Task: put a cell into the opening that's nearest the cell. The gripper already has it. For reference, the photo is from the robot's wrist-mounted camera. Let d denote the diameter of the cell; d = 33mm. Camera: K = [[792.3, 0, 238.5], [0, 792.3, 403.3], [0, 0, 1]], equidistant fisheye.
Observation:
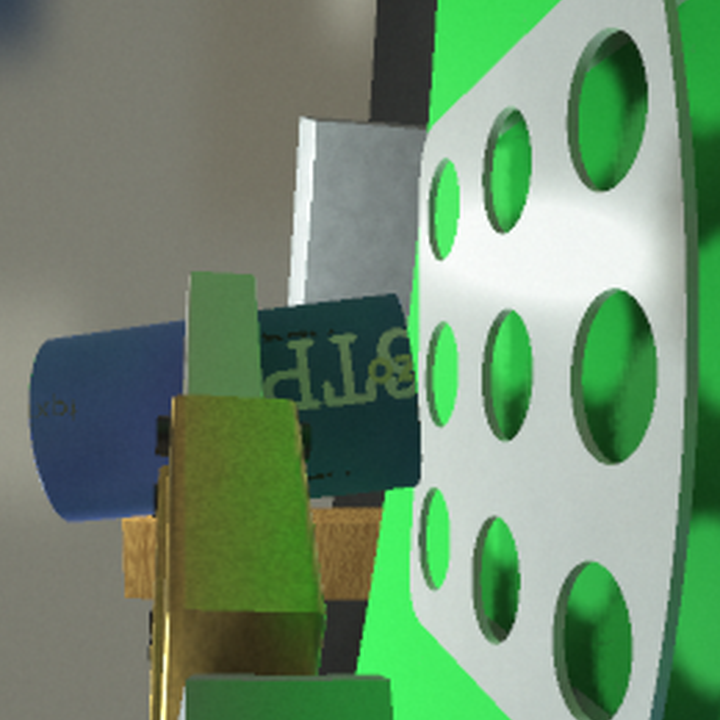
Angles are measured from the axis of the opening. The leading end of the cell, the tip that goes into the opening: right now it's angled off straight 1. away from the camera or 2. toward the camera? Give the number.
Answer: 2

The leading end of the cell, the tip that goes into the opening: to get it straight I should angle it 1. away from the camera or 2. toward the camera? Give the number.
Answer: 1

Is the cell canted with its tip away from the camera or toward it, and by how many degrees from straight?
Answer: Tip toward the camera, 10°

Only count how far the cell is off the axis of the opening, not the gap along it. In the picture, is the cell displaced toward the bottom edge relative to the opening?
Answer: Yes

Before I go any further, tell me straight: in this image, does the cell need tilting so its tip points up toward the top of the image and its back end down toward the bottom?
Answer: No

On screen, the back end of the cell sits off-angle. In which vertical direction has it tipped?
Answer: Down

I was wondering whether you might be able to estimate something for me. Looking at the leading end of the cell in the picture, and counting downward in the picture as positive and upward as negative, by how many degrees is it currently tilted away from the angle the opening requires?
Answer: -8°

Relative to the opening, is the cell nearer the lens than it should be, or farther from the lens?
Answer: Nearer

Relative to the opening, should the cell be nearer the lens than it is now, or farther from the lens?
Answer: Farther

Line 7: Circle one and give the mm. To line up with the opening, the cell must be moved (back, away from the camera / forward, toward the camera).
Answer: Back, away from the camera, 3.1 mm
